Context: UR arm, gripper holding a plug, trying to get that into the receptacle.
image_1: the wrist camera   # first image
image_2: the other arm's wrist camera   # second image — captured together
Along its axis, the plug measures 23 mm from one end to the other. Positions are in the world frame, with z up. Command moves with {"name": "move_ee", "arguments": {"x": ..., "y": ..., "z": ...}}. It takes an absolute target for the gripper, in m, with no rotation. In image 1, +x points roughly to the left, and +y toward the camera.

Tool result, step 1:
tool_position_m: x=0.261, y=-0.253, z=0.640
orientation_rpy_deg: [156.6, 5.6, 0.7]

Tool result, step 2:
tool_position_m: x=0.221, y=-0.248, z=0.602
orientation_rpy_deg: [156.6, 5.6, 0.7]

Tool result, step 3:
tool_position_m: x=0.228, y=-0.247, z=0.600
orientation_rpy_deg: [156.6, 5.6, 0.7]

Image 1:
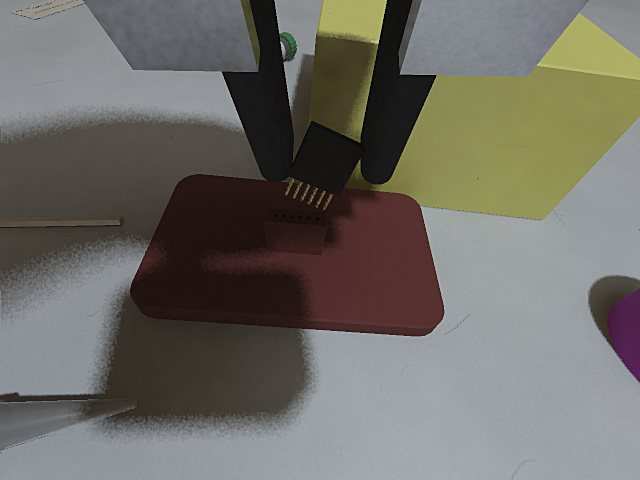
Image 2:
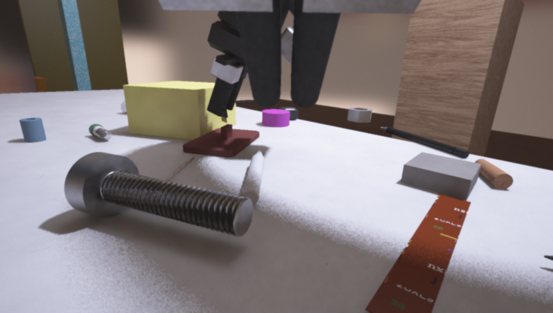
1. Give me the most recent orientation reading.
[156.6, 5.6, 0.7]

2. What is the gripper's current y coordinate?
-0.247

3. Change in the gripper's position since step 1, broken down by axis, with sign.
x=-0.033, y=0.006, z=-0.040

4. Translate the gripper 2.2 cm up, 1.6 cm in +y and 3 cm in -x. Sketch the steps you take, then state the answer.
Now at x=0.228, y=-0.247, z=0.600
Move by x=-0.030, y=0.016, z=0.022
x: 0.228 - 0.030 = 0.198
y: -0.247 + 0.016 = -0.231
z: 0.600 + 0.022 = 0.622
Answer: {"name": "move_ee", "arguments": {"x": 0.198, "y": -0.231, "z": 0.622}}

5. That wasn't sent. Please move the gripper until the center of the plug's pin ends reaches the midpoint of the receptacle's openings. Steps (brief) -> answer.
Now at x=0.228, y=-0.247, z=0.600
Move by x=0.002, y=0.003, z=-0.003
x: 0.228 + 0.002 = 0.230
y: -0.247 + 0.003 = -0.244
z: 0.600 - 0.003 = 0.597
Answer: {"name": "move_ee", "arguments": {"x": 0.230, "y": -0.244, "z": 0.597}}
